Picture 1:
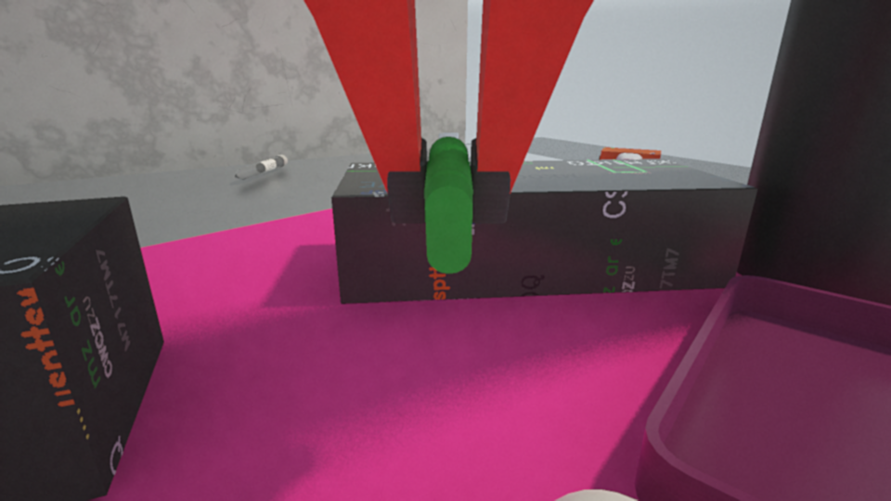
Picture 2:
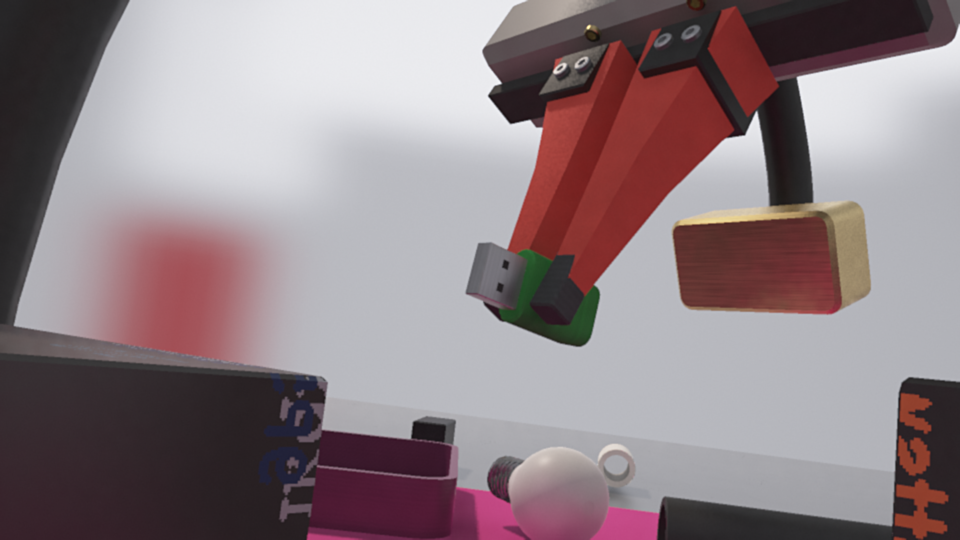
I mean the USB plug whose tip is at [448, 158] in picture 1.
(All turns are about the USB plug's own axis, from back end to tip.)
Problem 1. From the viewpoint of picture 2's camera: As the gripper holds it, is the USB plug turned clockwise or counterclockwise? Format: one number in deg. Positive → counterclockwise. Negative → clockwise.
-1
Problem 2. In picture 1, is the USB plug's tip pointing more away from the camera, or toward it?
Away
